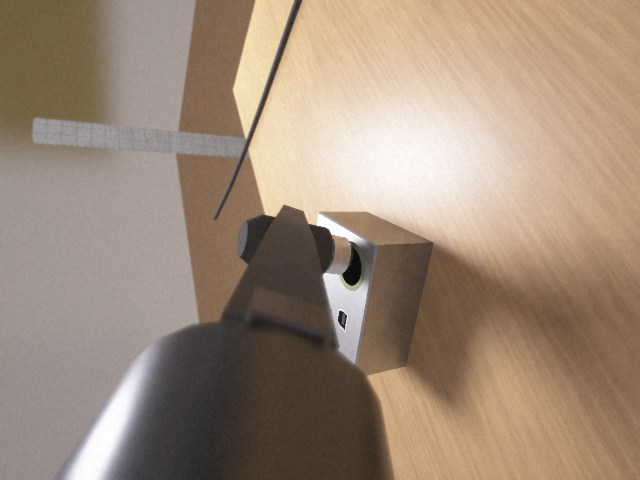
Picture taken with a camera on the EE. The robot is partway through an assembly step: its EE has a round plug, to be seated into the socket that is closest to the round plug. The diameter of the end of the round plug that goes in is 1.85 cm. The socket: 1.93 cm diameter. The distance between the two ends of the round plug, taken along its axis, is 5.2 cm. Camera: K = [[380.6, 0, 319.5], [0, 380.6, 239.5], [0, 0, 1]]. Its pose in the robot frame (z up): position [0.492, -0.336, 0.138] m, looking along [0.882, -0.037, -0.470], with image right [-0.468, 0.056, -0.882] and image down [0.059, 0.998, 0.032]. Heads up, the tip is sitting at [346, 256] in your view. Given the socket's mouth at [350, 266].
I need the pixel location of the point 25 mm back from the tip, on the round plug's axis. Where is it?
[299, 248]
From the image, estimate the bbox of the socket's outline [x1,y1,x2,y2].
[340, 246, 361, 285]
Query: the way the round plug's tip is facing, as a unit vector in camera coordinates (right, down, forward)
[0.89, 0.17, 0.42]
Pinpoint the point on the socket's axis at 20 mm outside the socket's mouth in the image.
[314, 268]
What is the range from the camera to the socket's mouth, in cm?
18.8 cm
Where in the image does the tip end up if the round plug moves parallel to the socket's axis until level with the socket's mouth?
[350, 256]
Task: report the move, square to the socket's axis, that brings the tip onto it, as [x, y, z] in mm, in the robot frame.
[0.3, 4.7, 0.0]
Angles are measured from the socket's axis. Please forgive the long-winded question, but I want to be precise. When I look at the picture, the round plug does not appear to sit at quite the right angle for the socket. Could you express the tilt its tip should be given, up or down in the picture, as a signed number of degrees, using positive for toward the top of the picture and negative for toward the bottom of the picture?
+12°
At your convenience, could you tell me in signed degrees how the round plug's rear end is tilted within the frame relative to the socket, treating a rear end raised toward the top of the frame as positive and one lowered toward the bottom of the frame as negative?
+12°
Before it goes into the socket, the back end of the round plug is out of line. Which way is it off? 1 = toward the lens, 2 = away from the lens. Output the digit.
2
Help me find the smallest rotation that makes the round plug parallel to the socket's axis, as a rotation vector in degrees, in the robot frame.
[-12, -2, 0]
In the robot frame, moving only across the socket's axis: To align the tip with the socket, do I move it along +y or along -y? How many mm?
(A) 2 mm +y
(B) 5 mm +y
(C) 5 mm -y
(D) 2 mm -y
B
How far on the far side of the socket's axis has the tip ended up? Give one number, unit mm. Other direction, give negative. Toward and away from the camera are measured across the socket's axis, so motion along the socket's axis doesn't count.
0
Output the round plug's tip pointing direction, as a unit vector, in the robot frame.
[-0.04, 0.20, -0.98]
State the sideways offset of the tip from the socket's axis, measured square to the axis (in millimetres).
5
